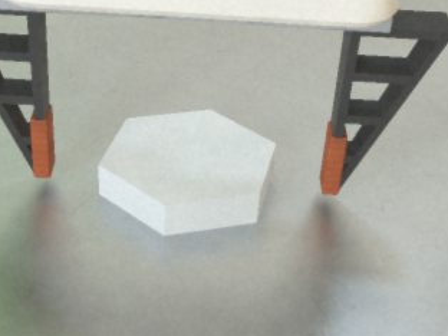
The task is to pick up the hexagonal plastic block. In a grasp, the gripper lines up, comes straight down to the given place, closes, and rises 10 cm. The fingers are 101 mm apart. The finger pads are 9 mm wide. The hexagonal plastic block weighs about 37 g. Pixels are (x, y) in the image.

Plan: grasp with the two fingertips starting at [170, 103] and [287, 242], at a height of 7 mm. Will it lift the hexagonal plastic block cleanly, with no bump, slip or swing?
Yes.
